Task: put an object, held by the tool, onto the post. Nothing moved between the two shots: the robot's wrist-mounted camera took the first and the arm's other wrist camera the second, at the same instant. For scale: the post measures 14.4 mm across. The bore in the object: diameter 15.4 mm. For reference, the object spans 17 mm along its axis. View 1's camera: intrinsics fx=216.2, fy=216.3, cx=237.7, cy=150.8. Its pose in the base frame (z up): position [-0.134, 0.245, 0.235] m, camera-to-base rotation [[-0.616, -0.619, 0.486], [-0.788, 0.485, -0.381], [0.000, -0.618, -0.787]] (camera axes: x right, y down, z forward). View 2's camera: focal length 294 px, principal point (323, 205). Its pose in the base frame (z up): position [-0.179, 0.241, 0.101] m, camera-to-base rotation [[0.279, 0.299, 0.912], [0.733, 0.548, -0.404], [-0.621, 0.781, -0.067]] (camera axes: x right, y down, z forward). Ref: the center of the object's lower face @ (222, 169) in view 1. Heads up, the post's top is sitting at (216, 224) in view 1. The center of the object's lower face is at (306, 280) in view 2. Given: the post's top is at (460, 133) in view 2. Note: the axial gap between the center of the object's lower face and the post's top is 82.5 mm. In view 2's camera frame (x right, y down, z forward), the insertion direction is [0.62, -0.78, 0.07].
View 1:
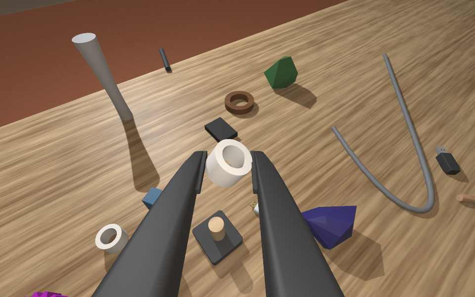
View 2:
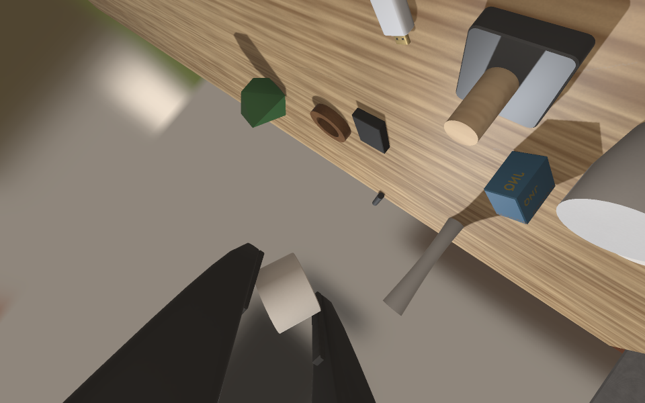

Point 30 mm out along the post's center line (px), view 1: (213, 211)
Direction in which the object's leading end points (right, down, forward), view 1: [-0.46, 0.51, 0.73]
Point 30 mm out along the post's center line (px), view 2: (414, 192)
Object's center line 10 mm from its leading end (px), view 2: (283, 293)
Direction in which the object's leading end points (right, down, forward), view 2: [0.88, -0.42, 0.22]
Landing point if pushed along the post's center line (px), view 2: (434, 117)
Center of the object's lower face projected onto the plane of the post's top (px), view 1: (227, 218)
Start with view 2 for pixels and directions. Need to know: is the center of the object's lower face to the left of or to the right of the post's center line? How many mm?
Left, 11.9 mm
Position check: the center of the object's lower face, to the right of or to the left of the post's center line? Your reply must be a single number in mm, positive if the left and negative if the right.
11.9
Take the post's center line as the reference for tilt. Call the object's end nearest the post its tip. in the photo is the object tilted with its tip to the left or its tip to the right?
right
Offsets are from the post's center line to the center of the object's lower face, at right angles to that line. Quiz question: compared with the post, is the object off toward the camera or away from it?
Away from it
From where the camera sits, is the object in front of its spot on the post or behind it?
behind
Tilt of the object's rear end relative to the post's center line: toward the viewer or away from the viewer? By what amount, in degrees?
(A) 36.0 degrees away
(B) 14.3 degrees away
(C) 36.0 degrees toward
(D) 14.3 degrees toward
D
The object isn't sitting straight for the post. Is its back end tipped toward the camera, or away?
Toward
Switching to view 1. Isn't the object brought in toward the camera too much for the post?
No
